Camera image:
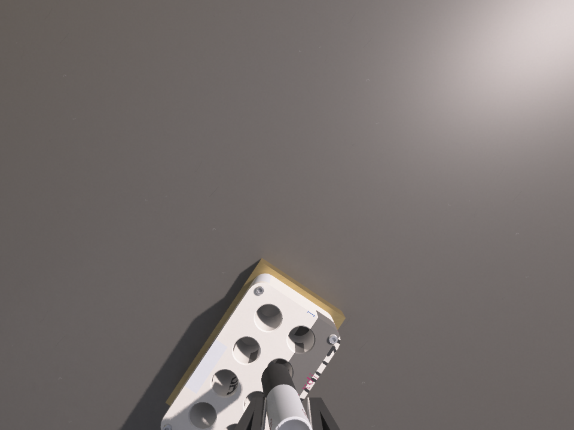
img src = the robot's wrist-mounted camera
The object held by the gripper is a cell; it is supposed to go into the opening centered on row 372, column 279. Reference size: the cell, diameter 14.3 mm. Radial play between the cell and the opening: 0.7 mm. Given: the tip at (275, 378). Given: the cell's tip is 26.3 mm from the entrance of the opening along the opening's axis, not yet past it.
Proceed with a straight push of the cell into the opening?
No. Tilt the cell's tail end 8.5 degrees left and 7.0 degrees away from the camera, pivoting on its tip. Move the cell 1.7 mm right and 10.7 mm away from the camera. Then slide it straight in.

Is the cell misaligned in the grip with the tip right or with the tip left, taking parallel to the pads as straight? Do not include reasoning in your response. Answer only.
left

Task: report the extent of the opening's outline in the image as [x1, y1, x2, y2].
[265, 359, 292, 385]

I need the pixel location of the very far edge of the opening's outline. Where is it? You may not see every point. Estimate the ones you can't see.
(278, 385)

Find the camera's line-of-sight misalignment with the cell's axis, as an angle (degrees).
22.7 degrees

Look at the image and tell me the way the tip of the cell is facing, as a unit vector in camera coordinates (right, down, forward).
[-0.15, 0.11, 0.98]

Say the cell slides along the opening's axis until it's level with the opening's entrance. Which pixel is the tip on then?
(277, 354)

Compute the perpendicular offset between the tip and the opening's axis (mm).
10.9 mm
